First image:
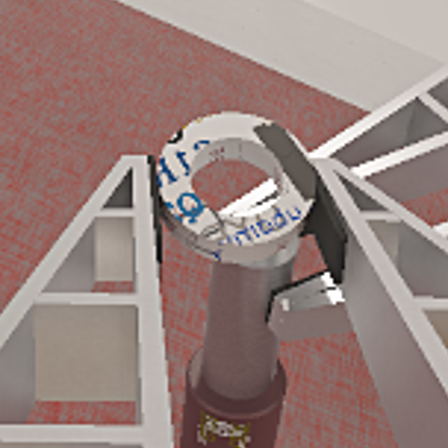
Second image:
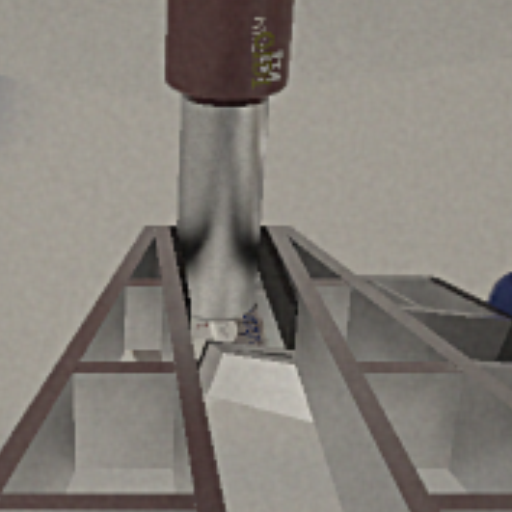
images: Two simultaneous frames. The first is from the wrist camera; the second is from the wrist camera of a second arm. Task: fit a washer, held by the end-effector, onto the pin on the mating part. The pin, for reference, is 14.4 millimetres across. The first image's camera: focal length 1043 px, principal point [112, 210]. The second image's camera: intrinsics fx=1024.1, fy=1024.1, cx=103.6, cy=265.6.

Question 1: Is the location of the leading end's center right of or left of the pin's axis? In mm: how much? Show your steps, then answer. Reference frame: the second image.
Leading end at [196, 335], pin at [214, 309]
Gap along the axis ≈ 7.7 mm
Pushed straight on, it lands at [198, 298]
Its miss has a component of 16.3 px left
Scale that way ≈ 5.54 px/mm
Offset = 16.3 / 5.54 = 2.9 mm
Final answer: Left, 2.9 mm
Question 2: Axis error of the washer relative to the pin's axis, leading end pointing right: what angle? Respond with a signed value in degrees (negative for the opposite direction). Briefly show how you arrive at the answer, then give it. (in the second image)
Leading end at [196, 335]
10 mm back along its center line: [205, 377]
If it were straight, that would be at [194, 381]
The difference has a component of 10.8 px right
At about 5.26 px/mm, that's 10.8 / 5.26 = 2.1 mm
Its tail end leans asin(2.1 / 10) = 12° that way, so its leading end points left
Final answer: -12
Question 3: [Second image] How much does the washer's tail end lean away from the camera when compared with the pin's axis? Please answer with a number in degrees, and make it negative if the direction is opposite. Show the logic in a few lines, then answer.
Leading end at [196, 335]
10 mm back along its center line: [205, 377]
If it were straight, that would be at [194, 381]
The difference has a component of 3.6 px away from the camera
At about 2.71 px/mm, that's 3.6 / 2.71 = 1.3 mm
Its tail end leans asin(1.3 / 10) = 7° that way, so its leading end points toward the camera
Final answer: 7
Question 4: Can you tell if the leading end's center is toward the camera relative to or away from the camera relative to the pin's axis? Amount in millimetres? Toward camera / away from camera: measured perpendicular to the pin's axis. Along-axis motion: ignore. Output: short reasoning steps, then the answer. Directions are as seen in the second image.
The second image: leading end at [196, 335], pin at [214, 309]
The first image: leading end at [232, 196], pin at [257, 230]
Let g be the gap along the axis, d the offset away from the second image's camera, and s the offset to the right in the second image
s ≈ -2.9 mm
In the second image it looks 5.1 mm out along the axis: 0.89 g - 0.45 d = 5.1
In the first image it looks -4.9 mm across the axis (right is positive): -0.7 d + 0.71 s = -4.9
Solving: g = 7.8 mm, d = 4.1 mm
Final answer: Away, 4.1 mm
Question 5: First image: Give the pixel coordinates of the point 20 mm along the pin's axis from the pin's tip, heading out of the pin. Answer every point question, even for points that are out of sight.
[270, 141]
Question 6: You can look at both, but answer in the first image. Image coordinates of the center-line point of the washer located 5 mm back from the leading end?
[235, 180]
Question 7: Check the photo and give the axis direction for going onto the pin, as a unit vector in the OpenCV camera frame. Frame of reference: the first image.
[0.00, 0.71, 0.70]
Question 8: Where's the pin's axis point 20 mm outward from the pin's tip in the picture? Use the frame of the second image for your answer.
[209, 403]
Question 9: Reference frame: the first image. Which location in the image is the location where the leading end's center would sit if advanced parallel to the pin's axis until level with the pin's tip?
[228, 229]
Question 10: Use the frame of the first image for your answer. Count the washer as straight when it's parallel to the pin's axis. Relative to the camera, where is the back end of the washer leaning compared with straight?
Toward the camera
